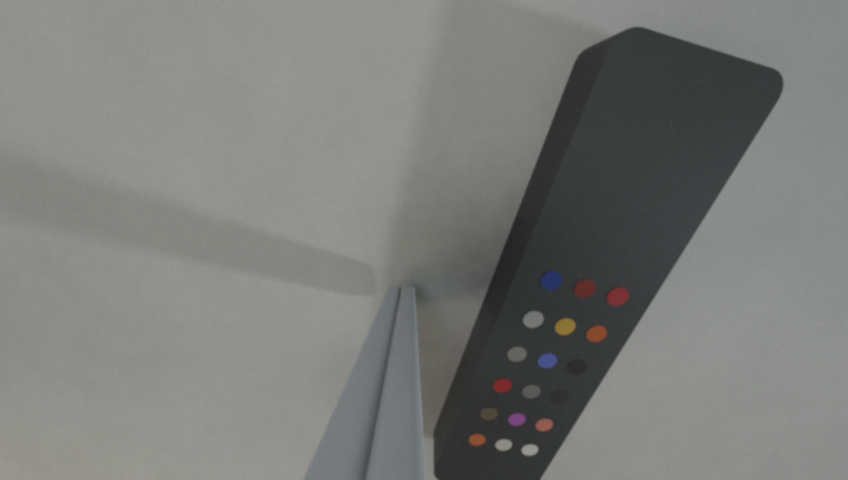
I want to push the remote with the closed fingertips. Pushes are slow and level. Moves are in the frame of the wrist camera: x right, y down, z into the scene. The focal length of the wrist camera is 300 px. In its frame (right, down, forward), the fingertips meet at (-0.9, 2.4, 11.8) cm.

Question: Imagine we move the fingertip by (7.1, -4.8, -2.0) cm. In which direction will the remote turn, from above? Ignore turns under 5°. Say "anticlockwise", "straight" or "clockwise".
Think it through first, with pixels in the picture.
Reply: The push goes from (401, 301) to (615, 167).
In the picture, it goes mostly right.
The center of mass is at (550, 318). Projected to the push's height, it's at (547, 314).
The push's line passes above the center of mass.
Pushing right, above the center of mass, turns it clockwise.
Answer: clockwise

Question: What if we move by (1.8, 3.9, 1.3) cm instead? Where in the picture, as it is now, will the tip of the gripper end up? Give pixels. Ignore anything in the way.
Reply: (445, 383)
